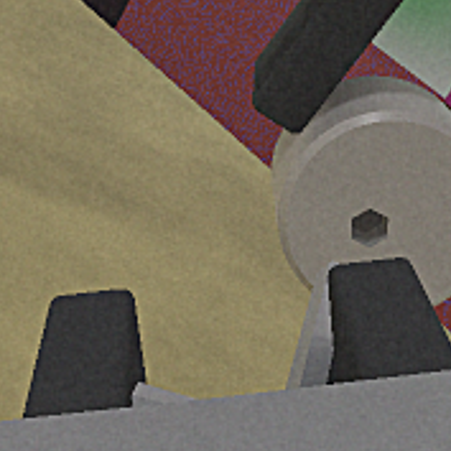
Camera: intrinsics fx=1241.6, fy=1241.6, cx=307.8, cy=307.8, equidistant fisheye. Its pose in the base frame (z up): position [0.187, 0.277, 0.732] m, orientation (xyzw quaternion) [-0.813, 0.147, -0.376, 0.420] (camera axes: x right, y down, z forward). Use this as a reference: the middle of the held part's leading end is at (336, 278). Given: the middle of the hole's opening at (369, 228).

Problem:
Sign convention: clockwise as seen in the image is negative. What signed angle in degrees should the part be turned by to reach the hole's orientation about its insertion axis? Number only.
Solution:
-15
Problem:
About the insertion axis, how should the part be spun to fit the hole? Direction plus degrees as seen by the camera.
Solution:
CW 15°
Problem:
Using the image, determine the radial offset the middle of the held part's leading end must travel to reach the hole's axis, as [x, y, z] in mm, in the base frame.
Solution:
[5.4, -3.9, -0.3]
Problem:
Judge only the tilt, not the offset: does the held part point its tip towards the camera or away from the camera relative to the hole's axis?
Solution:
Away
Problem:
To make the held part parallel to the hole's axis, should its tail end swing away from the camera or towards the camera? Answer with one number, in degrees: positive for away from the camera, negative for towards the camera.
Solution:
+5
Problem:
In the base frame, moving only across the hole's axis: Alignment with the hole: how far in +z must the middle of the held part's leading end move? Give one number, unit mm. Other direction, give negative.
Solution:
-0.3
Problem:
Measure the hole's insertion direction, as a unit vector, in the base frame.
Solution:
[0.58, 0.81, -0.04]
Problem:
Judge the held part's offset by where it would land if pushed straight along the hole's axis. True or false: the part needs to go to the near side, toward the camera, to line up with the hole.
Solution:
False
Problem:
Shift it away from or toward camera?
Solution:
Away
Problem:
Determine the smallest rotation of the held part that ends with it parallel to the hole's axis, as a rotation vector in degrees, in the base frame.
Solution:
[-2, 2, 10]
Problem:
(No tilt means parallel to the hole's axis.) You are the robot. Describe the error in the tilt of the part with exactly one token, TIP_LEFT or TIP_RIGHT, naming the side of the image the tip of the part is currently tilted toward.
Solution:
TIP_RIGHT
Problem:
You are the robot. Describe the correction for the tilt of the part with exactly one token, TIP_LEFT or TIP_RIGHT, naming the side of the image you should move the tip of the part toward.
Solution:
TIP_LEFT
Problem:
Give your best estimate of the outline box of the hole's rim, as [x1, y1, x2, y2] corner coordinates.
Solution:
[351, 209, 387, 246]
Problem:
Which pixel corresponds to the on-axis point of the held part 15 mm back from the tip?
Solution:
(320, 347)
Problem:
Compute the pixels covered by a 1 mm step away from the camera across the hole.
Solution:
8.6
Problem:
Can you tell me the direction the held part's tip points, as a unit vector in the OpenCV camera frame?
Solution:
[0.10, -0.38, 0.92]
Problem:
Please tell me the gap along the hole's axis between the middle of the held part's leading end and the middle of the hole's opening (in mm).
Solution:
21.3
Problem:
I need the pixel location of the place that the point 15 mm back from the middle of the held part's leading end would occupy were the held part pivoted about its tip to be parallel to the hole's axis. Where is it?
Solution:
(354, 353)
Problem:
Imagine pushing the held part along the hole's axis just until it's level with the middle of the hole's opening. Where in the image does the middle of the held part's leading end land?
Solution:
(316, 198)
